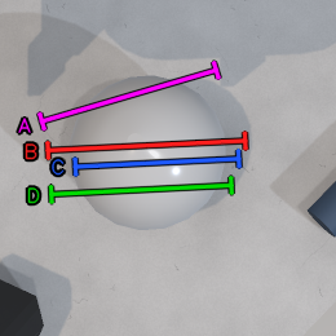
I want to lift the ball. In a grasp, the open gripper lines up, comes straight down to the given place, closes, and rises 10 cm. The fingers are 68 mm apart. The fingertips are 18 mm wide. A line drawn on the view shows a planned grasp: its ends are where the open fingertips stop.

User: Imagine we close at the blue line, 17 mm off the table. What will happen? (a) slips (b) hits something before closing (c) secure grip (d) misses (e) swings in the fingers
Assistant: c
